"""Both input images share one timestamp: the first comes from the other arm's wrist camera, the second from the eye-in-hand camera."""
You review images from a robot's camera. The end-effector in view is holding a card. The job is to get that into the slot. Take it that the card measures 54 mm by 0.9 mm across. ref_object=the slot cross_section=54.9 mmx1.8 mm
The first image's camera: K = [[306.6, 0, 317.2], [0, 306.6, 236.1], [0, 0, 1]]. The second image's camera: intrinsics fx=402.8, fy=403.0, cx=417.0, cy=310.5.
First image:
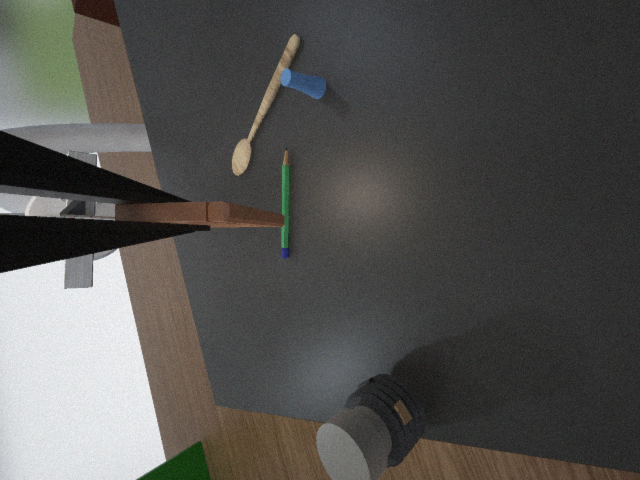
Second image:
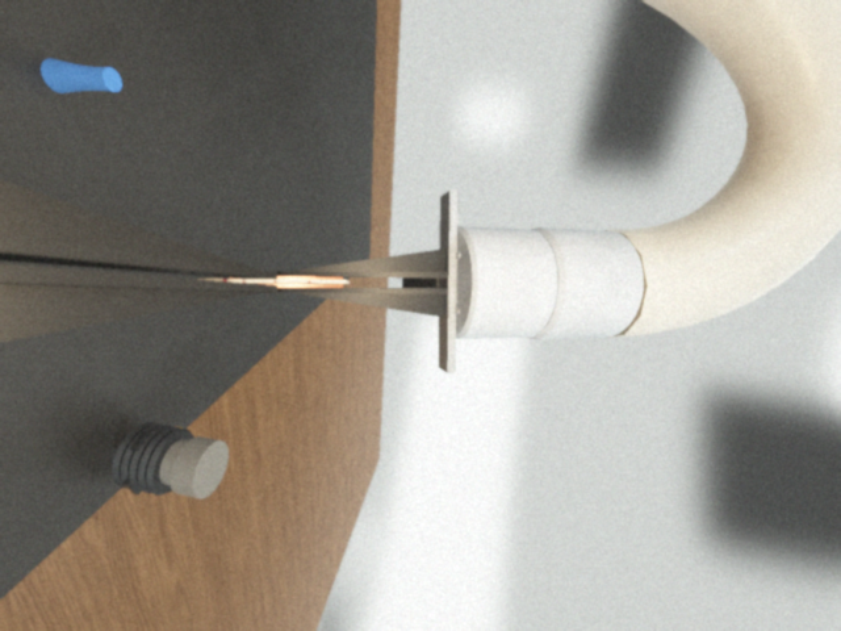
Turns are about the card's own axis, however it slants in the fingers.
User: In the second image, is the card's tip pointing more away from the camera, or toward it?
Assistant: Away

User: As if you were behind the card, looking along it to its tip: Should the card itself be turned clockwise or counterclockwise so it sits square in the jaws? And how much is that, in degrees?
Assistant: 0°

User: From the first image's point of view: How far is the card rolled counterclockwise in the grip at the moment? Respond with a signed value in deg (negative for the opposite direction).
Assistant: 0
